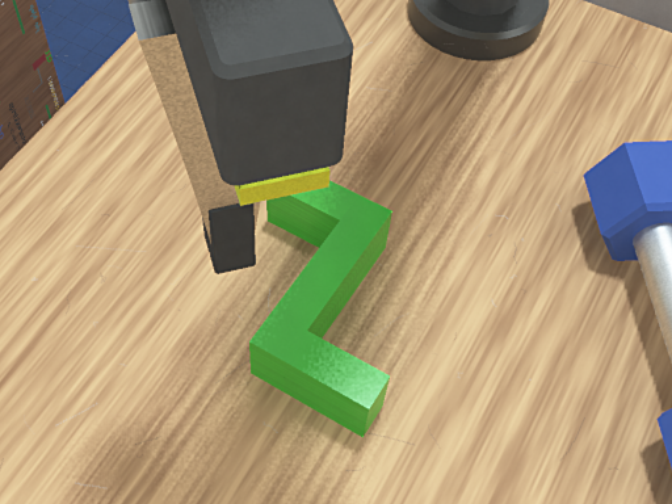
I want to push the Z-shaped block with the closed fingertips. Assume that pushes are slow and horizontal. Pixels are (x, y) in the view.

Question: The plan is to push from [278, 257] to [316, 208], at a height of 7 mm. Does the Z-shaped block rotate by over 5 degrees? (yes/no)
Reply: yes
